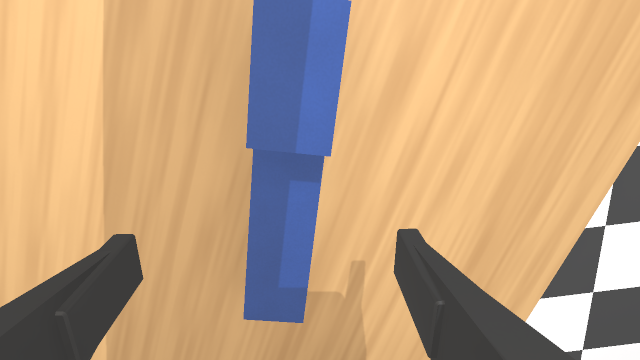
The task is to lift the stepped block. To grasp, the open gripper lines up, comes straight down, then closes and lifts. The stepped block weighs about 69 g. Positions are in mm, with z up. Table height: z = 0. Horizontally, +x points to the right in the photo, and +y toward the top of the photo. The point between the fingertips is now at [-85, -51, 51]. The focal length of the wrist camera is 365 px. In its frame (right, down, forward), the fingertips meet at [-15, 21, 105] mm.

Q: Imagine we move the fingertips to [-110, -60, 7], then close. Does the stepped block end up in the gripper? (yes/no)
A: no

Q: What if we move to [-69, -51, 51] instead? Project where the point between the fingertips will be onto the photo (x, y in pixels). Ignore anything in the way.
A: [325, 252]

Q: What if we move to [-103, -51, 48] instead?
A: [209, 249]

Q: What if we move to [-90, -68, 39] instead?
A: [259, 277]

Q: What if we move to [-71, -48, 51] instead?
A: [320, 243]
